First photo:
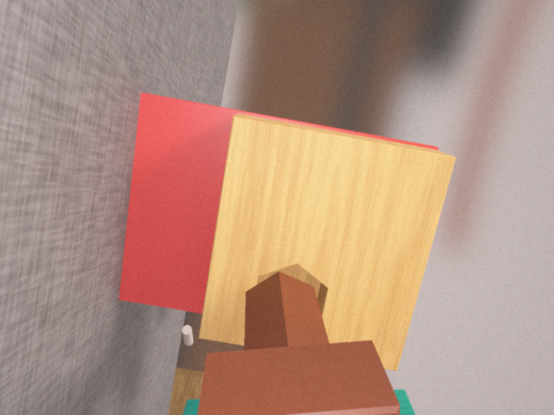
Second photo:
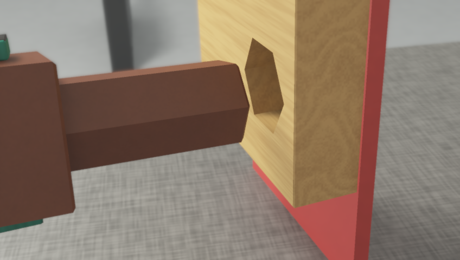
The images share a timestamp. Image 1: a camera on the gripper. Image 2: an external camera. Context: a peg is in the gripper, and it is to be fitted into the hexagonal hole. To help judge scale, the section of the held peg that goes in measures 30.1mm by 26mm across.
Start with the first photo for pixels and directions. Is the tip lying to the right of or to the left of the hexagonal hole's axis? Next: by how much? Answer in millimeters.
left, 3.6 mm
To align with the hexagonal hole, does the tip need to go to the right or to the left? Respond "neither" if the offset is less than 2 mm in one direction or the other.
right
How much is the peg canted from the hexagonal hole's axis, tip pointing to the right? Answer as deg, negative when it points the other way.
-3.3
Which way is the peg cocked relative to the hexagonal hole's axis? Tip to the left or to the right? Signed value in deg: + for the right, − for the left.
-3.3
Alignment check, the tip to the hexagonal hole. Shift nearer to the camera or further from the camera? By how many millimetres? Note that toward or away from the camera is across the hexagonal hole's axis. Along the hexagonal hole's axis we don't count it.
further, 3.0 mm
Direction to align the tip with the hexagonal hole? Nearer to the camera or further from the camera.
further
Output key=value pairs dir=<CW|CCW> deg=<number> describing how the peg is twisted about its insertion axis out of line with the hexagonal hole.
dir=CCW deg=13.5
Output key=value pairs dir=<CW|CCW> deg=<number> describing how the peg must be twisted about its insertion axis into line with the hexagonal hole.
dir=CW deg=13.5
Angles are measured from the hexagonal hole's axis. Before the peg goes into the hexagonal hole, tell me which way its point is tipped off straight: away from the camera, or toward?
Toward
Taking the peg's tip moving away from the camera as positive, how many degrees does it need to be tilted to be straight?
3.3°
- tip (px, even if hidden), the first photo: (280, 305)
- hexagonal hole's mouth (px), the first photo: (289, 300)
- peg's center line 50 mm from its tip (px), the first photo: (291, 392)
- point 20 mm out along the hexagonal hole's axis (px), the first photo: (290, 324)
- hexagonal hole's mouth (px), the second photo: (262, 85)
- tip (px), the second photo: (232, 99)
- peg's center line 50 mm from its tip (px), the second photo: (83, 121)
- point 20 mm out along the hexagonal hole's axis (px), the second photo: (206, 96)
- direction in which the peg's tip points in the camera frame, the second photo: [0.92, -0.15, 0.36]
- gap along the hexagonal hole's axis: 10.0 mm
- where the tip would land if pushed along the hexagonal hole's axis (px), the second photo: (260, 94)
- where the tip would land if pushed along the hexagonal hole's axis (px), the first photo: (280, 294)
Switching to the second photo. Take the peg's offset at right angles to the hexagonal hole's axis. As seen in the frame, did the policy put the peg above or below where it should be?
Below
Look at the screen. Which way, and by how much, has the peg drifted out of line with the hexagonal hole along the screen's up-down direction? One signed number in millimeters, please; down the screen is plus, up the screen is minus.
+2.8 mm
